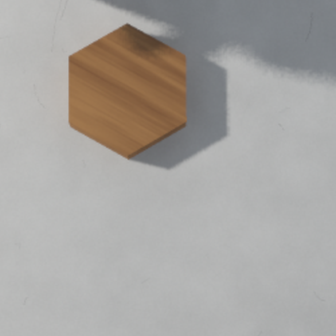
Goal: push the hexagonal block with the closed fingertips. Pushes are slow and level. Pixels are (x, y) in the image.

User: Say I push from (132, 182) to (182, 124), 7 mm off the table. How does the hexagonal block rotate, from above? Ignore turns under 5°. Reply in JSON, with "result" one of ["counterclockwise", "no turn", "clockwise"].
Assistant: {"result": "counterclockwise"}
